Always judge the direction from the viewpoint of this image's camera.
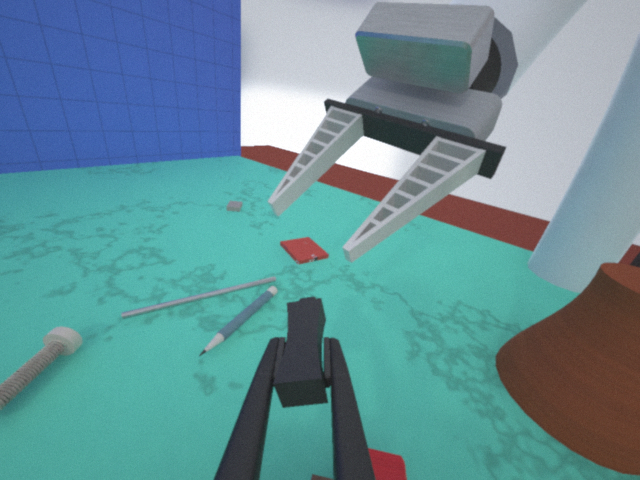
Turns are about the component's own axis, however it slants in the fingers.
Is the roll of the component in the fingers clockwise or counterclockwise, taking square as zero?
Counterclockwise

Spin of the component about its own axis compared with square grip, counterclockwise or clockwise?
Counterclockwise
